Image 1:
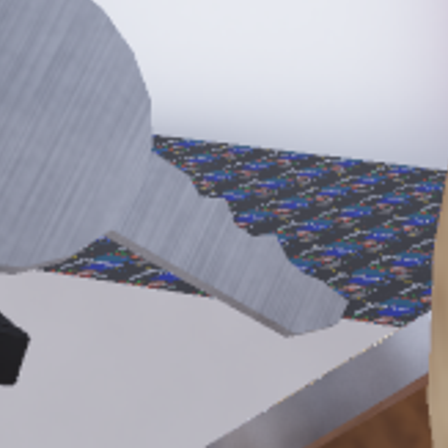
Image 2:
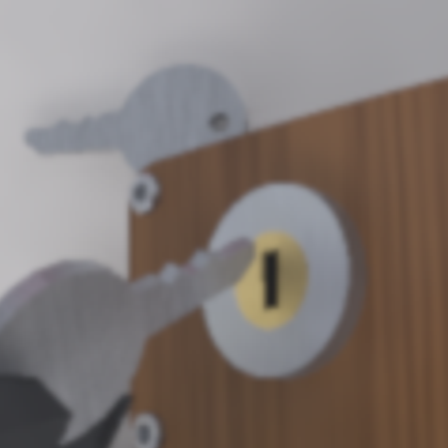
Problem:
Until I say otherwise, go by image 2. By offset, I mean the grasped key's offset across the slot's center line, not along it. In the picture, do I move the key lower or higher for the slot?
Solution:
Move it lower in the picture.
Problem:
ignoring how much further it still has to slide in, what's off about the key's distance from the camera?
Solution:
it's too far
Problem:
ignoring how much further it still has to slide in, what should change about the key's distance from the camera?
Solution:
make it closer
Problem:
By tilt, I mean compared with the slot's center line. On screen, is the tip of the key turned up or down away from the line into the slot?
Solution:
up
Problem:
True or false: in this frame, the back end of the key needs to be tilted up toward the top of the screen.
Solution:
True
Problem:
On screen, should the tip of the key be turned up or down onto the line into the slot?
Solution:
down
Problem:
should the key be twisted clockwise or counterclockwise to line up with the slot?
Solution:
counterclockwise
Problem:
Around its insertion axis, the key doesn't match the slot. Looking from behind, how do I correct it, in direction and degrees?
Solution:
Counter-clockwise by 35°
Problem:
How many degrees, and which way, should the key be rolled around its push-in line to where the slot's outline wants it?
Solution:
35° counterclockwise.
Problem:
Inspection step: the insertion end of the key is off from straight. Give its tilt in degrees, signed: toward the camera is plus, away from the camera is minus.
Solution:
7°
